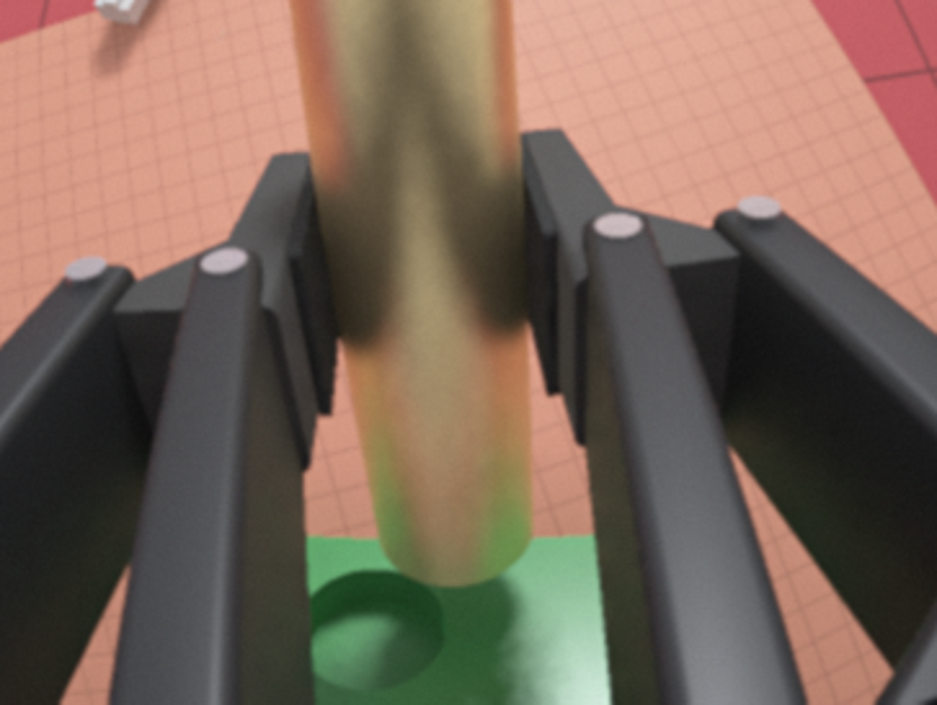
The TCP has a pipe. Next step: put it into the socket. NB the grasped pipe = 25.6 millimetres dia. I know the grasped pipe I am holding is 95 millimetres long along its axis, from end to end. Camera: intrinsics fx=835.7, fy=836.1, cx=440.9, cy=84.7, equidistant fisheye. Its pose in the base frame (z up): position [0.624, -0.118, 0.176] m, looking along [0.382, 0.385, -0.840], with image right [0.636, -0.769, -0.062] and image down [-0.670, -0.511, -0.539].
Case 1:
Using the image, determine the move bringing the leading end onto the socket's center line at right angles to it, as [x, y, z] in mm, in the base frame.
[-15.9, 6.2, 5.8]
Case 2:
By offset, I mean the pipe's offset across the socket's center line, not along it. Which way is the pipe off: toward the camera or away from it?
Away from the camera, 7.5 mm.
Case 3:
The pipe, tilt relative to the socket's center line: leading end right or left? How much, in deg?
1 deg right
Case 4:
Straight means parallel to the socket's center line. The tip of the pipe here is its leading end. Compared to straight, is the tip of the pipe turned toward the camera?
Yes
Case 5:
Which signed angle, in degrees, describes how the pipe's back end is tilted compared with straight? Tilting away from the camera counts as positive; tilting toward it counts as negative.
+3°
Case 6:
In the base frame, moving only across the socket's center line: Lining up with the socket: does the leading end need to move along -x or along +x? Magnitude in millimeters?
15.9 mm -x
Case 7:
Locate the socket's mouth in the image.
(370, 627)
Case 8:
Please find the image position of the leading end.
(455, 526)
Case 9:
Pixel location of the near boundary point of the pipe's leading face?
(467, 584)
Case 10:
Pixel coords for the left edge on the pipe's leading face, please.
(378, 536)
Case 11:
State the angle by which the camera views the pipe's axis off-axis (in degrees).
41
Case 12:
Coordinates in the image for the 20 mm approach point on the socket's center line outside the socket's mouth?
(356, 564)
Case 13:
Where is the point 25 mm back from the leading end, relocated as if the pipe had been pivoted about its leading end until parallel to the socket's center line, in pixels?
(449, 423)
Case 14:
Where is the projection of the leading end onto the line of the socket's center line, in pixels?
(358, 573)
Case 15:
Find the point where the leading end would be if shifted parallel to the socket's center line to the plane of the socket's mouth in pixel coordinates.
(459, 582)
